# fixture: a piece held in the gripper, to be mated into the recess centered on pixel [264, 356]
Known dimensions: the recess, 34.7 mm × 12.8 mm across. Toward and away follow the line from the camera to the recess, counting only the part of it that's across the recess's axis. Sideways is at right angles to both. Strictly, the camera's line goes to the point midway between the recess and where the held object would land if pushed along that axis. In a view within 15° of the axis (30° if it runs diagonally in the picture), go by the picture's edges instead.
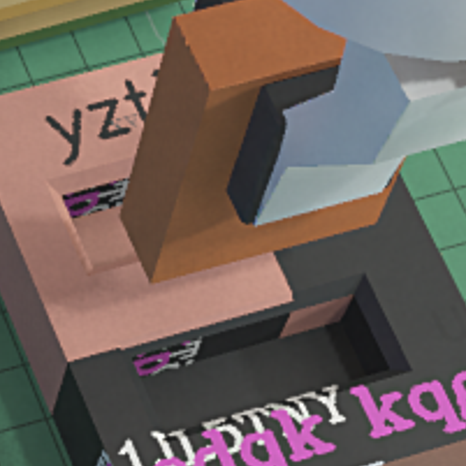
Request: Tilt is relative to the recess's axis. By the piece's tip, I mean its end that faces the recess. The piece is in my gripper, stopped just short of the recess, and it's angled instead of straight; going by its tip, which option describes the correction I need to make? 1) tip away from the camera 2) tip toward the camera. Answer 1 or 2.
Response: 1
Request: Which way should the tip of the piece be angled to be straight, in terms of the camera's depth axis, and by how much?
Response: Away from the camera, 2.0°
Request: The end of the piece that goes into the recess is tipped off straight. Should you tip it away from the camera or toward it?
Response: away
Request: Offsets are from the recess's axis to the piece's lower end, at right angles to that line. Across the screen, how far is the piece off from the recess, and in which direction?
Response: 9.8 mm to the left
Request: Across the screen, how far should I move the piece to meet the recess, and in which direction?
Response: 9.8 mm to the right
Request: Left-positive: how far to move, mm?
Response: -9.8 mm
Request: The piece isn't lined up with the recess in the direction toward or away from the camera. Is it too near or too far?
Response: Too far
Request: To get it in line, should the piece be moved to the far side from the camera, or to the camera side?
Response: To the camera side, 9.4 mm.
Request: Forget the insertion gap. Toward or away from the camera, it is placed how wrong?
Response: Too far away from the camera
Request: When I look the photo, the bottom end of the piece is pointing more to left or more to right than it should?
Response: right
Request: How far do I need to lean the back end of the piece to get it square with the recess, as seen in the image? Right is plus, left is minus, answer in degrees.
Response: 1.6°
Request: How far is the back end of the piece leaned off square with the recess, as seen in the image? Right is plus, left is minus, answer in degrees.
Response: -1.6°
